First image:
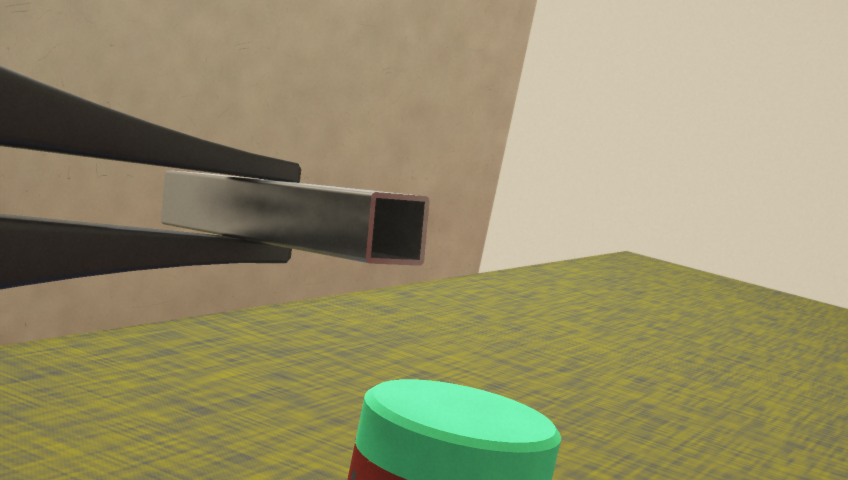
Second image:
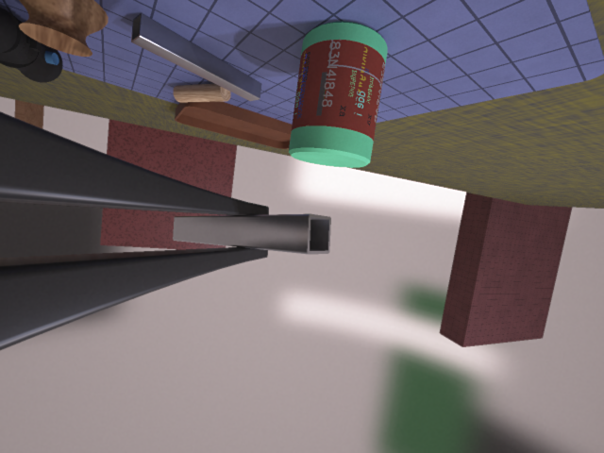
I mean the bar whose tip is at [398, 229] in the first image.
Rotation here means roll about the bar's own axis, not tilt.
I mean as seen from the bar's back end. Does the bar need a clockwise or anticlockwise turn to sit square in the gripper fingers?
Anticlockwise
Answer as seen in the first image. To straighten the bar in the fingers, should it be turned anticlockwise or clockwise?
Clockwise
